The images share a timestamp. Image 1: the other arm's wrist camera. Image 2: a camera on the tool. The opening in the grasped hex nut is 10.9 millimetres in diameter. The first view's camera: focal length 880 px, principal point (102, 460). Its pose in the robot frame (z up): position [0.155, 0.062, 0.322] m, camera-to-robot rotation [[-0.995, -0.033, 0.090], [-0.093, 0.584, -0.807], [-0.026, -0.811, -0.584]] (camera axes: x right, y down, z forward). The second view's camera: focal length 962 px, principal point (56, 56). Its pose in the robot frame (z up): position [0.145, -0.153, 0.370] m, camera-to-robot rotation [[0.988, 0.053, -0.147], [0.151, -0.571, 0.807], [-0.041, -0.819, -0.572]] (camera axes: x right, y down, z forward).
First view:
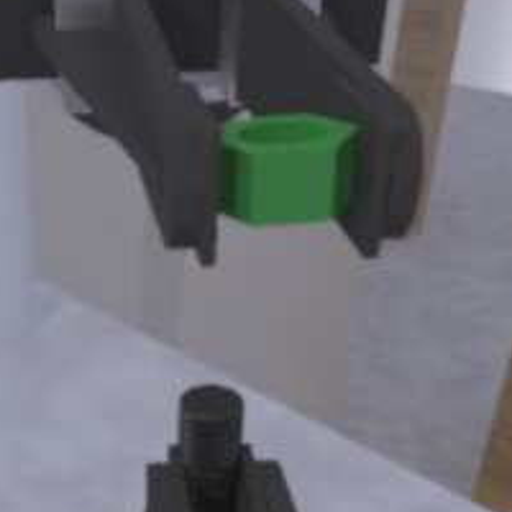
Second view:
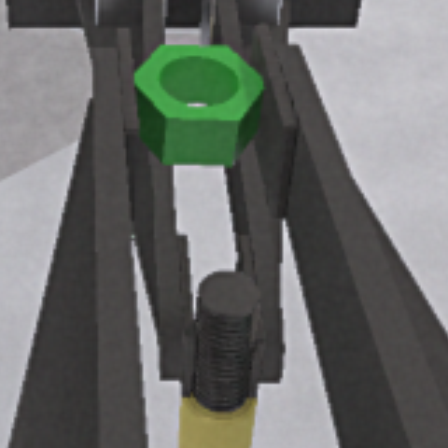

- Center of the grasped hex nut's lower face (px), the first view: (278, 203)
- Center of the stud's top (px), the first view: (211, 400)
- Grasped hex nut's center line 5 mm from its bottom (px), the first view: (280, 162)
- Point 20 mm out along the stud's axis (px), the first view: (217, 272)
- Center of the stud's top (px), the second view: (229, 291)
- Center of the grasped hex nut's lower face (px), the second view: (193, 127)
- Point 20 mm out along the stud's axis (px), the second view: (238, 197)
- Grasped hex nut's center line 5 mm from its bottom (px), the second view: (196, 100)
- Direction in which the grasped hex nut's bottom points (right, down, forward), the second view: [-0.01, 0.80, 0.60]
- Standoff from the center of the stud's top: 30.2 mm
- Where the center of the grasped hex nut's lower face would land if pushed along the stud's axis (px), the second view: (184, 275)
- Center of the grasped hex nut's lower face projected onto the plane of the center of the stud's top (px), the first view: (260, 410)
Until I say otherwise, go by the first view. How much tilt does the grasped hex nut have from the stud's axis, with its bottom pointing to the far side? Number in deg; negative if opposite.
-1
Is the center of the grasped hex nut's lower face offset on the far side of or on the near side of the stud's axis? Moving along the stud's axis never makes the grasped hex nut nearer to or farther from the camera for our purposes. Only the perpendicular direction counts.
Near side
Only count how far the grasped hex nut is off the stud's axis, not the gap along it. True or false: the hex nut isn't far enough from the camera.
True
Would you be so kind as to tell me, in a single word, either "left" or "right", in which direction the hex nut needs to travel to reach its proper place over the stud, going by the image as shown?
left
